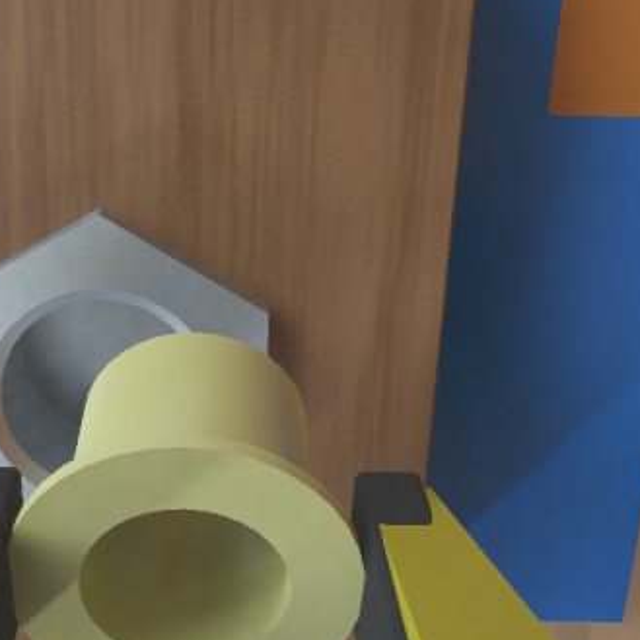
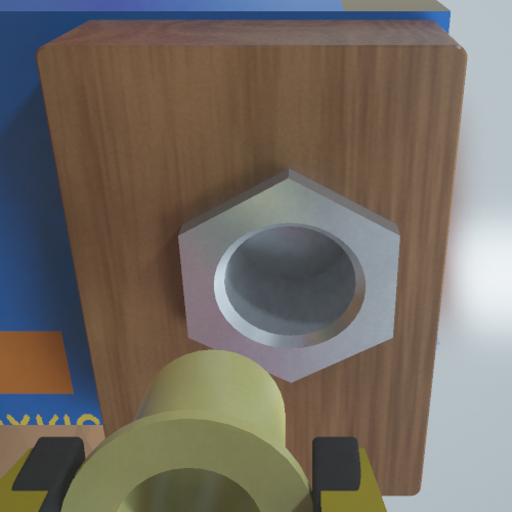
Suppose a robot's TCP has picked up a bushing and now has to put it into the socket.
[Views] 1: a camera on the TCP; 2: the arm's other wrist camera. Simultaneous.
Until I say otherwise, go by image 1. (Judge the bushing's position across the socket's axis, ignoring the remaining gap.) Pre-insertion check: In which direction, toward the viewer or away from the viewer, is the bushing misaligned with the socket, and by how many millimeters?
Toward the viewer, 9 mm

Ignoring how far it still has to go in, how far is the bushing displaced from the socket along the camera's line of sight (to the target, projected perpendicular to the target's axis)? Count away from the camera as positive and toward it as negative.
-9 mm

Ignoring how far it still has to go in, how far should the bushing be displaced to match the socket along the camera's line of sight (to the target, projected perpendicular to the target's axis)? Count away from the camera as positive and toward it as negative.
+9 mm

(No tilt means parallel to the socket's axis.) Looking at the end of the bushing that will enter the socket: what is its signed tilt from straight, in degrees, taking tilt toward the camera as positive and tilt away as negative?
14°

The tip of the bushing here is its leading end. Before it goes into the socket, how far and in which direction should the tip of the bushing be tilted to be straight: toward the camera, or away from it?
14° away from the camera

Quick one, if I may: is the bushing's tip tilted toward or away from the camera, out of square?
Toward

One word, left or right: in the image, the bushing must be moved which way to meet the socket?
left

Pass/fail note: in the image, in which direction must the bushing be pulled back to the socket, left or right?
Left
